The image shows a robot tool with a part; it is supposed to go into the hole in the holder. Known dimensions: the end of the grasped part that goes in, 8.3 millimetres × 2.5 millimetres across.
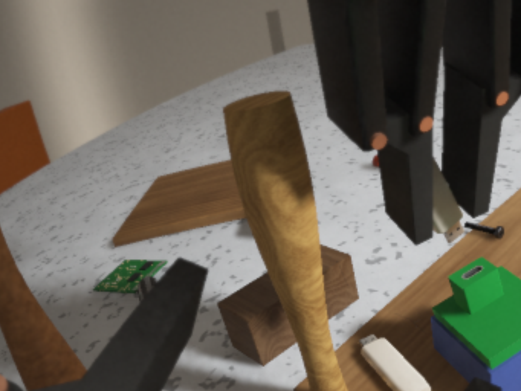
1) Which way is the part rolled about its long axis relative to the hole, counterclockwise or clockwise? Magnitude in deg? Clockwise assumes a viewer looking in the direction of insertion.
Unclear from this view: probably between 18° clockwise and 10° counterclockwise. A closer look or another angle would help.
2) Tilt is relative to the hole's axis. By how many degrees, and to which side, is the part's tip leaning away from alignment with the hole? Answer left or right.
10 degrees, right
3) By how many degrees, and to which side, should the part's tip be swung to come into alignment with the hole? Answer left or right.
10 degrees, left
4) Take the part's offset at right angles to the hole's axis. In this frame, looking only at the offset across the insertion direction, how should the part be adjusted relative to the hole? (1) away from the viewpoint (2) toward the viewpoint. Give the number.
2
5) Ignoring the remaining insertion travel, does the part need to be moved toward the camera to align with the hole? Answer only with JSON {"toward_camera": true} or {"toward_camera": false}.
{"toward_camera": true}
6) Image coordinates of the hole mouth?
(472, 272)
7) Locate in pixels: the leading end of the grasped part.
(456, 236)
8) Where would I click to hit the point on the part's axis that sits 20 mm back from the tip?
(434, 197)
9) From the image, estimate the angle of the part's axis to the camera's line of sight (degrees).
55°
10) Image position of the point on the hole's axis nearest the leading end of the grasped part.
(463, 239)
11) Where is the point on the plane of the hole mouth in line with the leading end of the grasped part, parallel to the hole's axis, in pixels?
(465, 269)
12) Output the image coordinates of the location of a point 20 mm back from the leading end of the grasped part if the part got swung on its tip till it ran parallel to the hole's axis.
(443, 193)
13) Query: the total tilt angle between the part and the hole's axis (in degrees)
10°
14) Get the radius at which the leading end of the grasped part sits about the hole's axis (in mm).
3.7 mm
